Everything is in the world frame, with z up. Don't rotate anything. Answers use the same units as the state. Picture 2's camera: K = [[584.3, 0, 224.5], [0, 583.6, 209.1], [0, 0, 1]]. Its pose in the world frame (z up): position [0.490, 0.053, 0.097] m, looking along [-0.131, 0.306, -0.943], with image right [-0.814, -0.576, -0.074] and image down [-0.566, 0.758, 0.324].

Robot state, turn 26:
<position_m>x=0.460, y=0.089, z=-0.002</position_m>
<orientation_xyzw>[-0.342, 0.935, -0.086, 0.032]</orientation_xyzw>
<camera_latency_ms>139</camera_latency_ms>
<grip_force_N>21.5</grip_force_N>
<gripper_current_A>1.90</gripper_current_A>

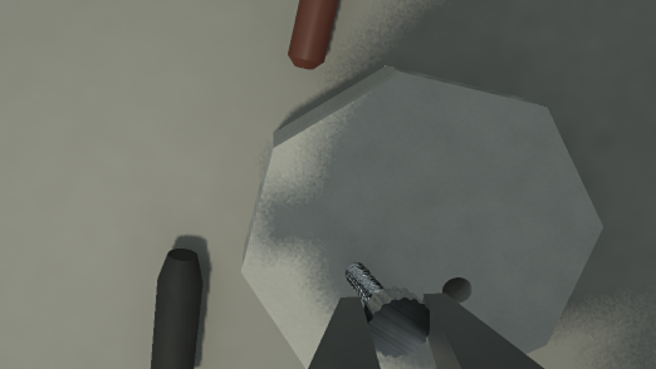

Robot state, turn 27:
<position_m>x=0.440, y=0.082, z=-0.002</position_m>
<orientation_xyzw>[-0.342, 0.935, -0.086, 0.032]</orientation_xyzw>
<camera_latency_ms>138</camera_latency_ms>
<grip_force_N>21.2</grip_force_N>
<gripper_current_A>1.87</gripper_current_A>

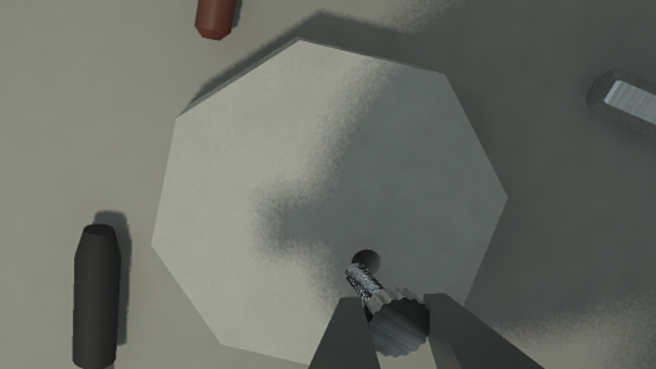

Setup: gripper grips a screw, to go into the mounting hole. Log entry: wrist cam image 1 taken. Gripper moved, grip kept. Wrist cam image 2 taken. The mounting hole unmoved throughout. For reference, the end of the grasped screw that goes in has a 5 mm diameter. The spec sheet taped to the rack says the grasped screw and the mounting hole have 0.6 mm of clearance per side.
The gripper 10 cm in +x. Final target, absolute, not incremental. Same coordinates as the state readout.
x=0.540, y=0.082, z=-0.002

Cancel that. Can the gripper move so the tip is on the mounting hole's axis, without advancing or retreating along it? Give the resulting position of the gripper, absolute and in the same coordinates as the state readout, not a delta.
x=0.439, y=0.079, z=-0.002

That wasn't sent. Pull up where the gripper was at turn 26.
x=0.460, y=0.089, z=-0.002

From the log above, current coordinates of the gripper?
x=0.440, y=0.082, z=-0.002
